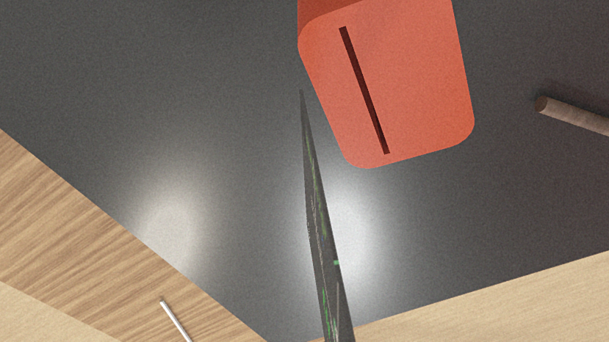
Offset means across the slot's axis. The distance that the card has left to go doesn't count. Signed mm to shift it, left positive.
-22.5 mm

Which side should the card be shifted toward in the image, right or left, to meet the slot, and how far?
Right, 22.5 mm

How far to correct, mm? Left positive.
-22.5 mm

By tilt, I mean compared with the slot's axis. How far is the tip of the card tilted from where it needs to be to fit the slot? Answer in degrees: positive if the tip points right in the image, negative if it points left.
-6°

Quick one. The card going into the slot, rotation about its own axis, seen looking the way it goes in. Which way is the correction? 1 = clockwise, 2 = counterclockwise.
2

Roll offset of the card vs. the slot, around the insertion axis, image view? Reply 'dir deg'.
cw 18

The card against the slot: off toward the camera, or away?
away
